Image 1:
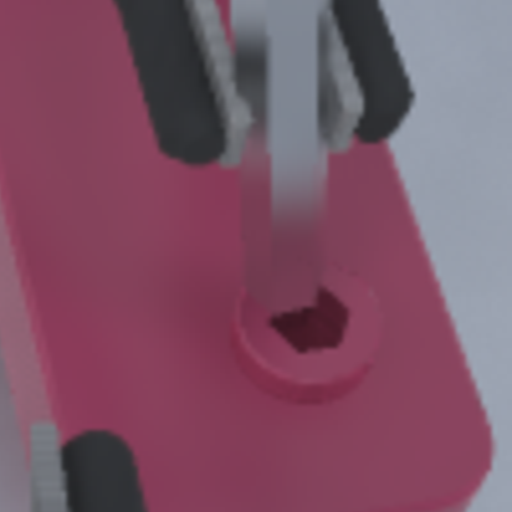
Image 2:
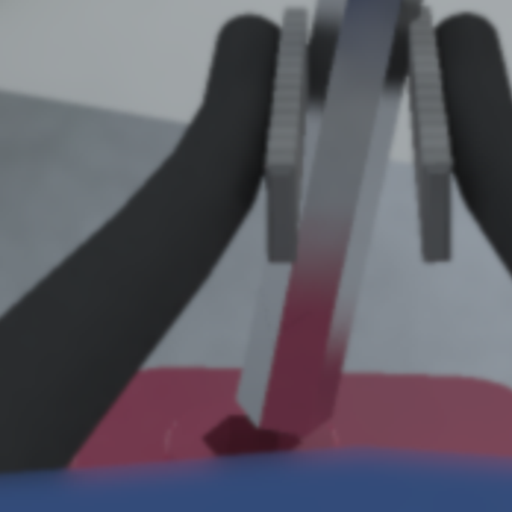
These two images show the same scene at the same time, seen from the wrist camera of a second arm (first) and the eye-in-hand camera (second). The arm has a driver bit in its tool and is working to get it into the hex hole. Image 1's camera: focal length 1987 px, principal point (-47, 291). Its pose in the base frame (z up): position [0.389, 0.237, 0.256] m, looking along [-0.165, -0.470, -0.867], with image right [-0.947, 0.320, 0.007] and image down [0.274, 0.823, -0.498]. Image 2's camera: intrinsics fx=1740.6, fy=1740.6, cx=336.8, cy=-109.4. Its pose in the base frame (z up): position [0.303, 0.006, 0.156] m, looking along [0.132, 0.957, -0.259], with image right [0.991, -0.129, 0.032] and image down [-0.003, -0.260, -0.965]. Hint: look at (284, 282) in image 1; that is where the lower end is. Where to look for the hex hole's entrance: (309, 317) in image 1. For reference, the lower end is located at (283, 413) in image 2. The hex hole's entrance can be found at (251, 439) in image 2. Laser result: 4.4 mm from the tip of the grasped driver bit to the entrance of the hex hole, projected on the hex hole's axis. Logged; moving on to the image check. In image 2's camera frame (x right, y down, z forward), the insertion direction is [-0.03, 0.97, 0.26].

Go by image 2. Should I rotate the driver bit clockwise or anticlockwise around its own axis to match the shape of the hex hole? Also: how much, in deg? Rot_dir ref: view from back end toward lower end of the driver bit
0°
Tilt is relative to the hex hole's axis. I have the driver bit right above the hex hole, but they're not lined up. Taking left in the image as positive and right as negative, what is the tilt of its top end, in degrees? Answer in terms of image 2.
-9°
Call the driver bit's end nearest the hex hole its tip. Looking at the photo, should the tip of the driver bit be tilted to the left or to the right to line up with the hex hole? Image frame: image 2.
To the right.
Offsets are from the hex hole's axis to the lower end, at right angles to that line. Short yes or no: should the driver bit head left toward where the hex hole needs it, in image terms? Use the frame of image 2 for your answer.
Yes
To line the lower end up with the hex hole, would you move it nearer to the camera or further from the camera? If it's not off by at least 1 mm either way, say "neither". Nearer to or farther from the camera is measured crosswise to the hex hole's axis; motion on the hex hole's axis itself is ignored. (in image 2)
Further
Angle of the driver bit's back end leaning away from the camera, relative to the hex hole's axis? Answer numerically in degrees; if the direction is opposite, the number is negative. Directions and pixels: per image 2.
0
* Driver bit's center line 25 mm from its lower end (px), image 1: (282, 163)
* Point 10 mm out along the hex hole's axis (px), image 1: (324, 271)
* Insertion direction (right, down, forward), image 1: [-0.01, 0.50, 0.87]
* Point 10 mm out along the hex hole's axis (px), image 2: (253, 343)
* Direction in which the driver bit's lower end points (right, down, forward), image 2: [-0.19, 0.95, 0.25]
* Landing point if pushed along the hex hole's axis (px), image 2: (282, 456)
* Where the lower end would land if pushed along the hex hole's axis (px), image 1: (278, 302)
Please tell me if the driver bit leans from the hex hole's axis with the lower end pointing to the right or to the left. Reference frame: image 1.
Right
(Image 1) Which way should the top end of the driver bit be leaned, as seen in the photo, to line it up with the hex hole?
Right
